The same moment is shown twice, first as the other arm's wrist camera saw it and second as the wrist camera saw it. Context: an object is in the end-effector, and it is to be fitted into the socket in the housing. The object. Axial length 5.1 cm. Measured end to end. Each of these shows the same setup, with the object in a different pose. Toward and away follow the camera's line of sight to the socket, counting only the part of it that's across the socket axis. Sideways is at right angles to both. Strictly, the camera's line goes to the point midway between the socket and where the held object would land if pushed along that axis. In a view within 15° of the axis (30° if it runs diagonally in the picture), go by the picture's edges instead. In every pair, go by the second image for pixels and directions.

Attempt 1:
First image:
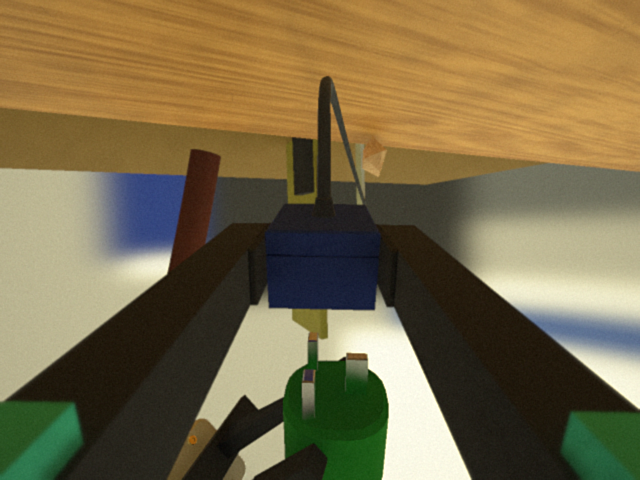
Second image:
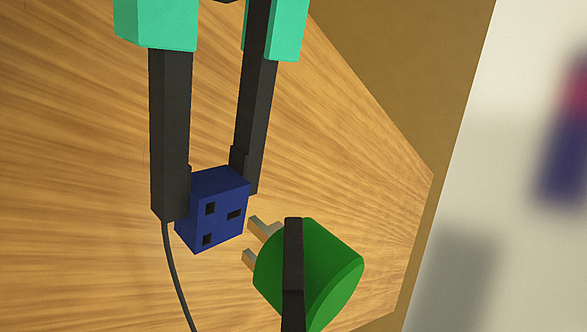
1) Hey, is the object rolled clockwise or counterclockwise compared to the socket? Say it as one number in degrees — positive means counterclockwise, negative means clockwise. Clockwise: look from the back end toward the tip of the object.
0.9

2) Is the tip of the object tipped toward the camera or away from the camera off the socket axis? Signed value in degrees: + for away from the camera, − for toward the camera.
0.0

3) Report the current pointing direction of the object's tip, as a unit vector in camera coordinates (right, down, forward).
[-0.70, -0.46, 0.55]

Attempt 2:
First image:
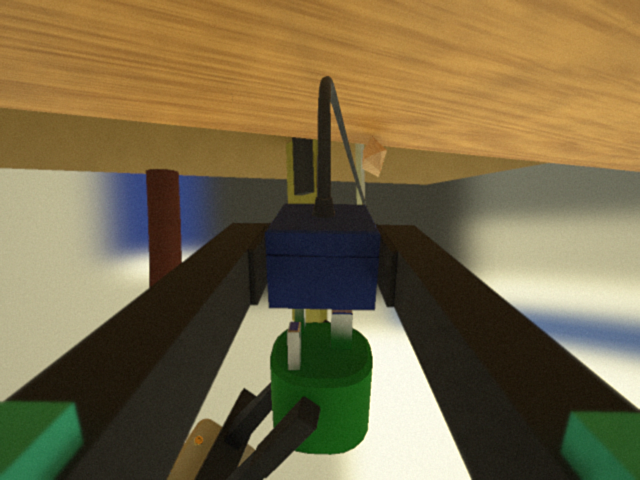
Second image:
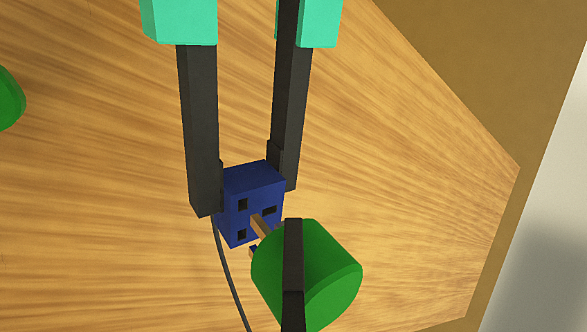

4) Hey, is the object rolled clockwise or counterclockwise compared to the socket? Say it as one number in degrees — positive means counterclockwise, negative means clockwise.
0.0

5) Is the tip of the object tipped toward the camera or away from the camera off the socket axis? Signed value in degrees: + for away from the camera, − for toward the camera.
0.0

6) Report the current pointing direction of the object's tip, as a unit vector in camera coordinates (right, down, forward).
[-0.56, -0.49, 0.67]

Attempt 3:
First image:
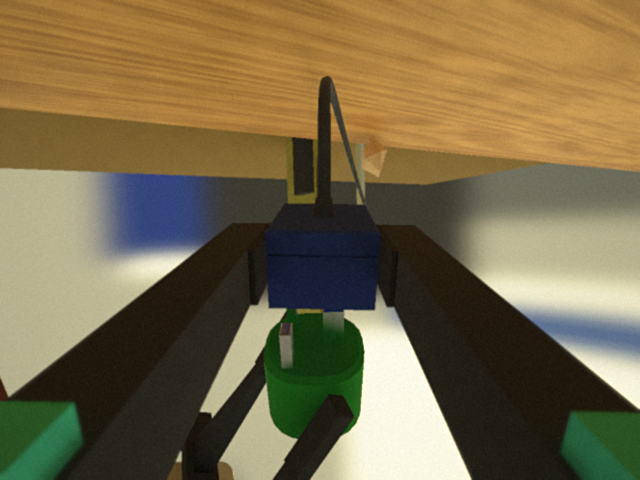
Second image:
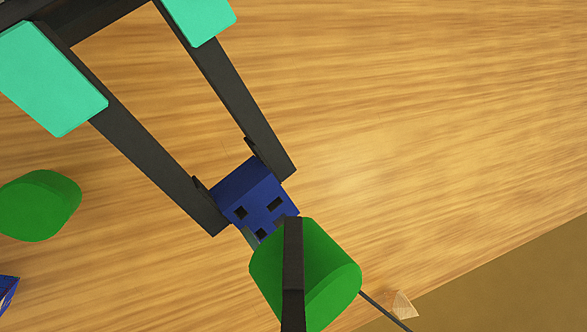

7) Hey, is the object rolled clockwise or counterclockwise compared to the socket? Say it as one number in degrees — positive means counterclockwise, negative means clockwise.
-1.6

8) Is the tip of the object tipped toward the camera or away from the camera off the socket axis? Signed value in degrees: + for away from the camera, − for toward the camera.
-7.9

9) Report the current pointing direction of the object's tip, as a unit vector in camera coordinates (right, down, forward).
[-0.56, -0.49, 0.67]

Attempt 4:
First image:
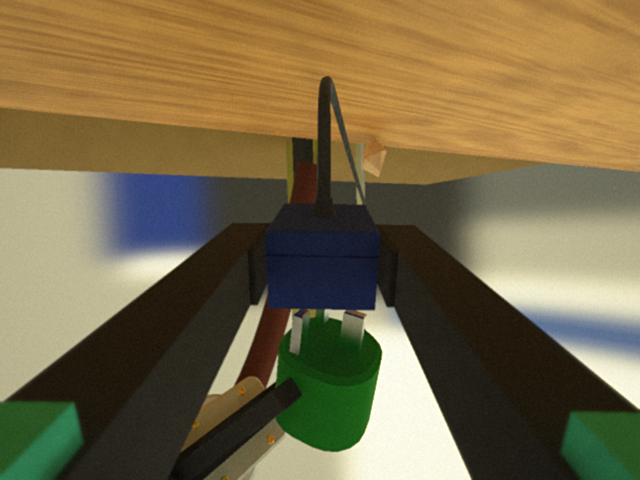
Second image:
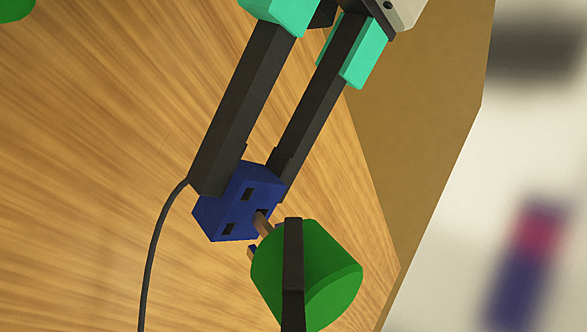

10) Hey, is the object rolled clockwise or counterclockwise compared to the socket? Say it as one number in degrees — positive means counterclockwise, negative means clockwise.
22.5

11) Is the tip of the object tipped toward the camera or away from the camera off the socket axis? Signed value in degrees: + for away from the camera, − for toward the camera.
4.7

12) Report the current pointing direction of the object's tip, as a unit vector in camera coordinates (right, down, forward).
[-0.56, -0.49, 0.67]

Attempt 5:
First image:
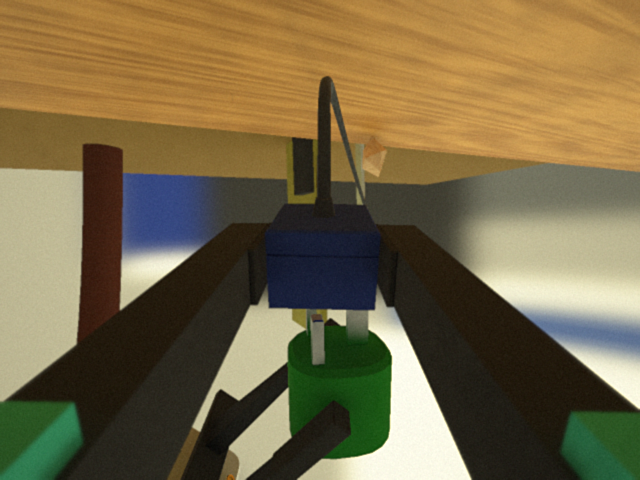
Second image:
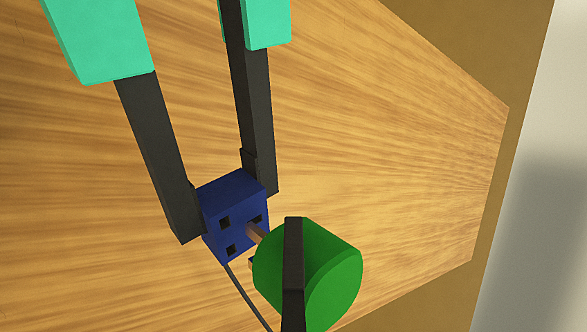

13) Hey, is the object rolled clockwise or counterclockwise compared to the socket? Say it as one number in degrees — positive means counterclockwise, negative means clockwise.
-8.9

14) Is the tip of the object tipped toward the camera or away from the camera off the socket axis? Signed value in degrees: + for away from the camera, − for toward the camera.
7.9

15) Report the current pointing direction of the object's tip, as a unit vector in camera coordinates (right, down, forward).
[-0.65, -0.31, 0.69]
